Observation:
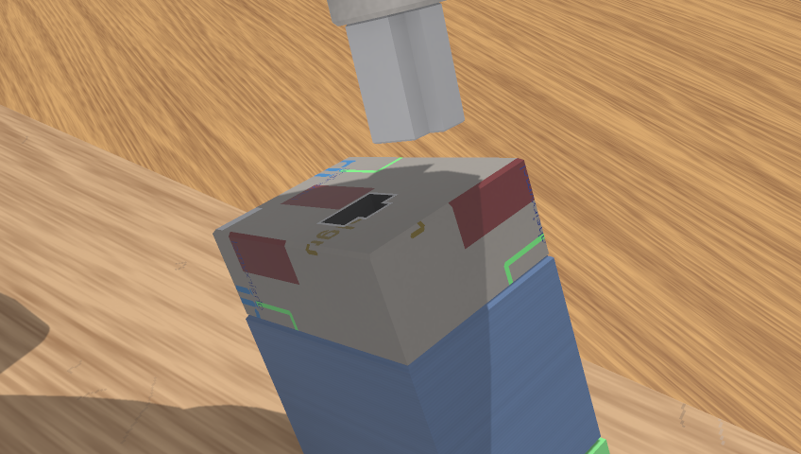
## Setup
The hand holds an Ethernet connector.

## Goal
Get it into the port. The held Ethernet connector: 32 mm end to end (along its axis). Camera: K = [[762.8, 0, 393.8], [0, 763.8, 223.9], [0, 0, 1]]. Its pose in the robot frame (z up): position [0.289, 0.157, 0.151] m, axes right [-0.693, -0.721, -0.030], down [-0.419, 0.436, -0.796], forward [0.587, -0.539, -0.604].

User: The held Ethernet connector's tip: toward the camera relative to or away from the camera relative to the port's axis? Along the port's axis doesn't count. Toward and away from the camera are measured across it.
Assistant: toward
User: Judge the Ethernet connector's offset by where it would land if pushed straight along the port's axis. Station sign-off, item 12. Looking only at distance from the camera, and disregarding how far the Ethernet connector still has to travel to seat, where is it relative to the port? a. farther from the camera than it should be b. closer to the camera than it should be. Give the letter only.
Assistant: b
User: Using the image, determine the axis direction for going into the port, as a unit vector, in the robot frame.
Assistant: [-0.39, -0.01, -0.92]
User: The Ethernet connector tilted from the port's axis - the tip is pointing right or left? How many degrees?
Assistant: left, 5°
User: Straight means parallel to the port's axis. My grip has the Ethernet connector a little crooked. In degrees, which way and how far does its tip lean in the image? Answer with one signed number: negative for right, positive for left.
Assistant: 5°
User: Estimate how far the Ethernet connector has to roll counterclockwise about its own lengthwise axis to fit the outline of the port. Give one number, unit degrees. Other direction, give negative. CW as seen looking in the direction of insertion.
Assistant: -13
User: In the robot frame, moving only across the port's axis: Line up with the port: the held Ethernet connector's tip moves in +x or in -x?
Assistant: +x
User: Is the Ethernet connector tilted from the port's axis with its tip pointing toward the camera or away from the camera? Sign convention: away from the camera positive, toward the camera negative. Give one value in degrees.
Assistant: -4
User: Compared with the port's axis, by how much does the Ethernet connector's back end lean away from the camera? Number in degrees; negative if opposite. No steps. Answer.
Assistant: +4
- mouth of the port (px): [357, 209]
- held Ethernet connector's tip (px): [419, 130]
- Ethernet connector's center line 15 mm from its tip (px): [393, 12]
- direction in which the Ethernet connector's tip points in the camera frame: [0.22, 0.94, 0.27]
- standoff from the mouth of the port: 18 mm
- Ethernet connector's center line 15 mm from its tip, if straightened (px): [384, 16]
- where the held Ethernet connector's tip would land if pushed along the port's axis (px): [458, 254]
